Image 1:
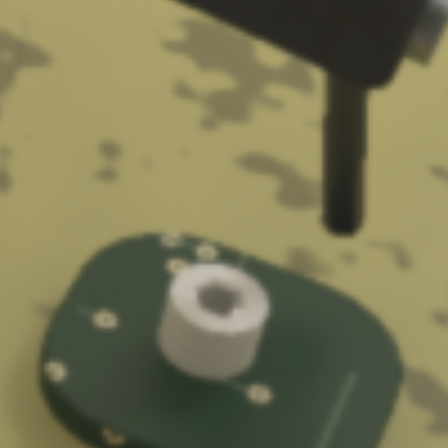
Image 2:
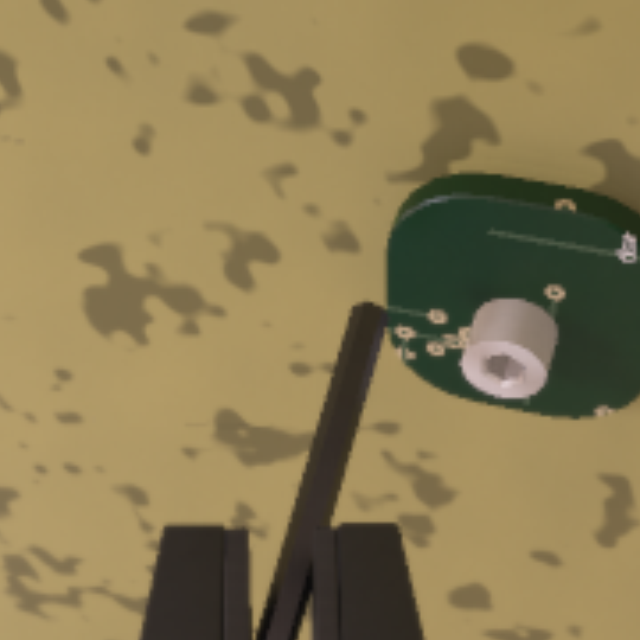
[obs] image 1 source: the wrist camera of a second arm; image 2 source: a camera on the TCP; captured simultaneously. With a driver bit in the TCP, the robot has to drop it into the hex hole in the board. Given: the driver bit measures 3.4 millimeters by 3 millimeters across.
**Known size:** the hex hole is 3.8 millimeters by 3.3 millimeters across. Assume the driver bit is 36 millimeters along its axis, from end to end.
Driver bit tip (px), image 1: (342, 226)
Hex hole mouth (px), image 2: (503, 370)
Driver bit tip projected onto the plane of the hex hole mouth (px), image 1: (338, 240)

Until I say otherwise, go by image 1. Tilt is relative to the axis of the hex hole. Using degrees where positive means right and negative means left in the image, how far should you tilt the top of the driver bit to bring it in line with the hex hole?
13°

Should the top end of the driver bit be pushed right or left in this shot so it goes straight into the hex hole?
Right.
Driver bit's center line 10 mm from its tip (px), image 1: (345, 125)
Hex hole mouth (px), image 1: (219, 297)

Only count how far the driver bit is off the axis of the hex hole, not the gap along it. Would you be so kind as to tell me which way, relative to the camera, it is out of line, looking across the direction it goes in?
Away from the camera

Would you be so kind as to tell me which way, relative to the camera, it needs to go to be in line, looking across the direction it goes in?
Toward the camera
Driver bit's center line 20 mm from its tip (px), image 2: (311, 515)
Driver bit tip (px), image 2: (371, 309)

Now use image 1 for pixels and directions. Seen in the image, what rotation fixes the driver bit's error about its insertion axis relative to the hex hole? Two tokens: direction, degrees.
clockwise 15

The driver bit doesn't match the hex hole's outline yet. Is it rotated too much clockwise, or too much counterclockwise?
It's rotated too much counterclockwise.
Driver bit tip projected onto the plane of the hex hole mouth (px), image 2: (375, 297)

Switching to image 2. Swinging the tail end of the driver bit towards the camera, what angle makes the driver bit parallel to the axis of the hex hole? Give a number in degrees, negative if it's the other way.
12

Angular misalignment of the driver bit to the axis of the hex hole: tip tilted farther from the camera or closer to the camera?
Closer
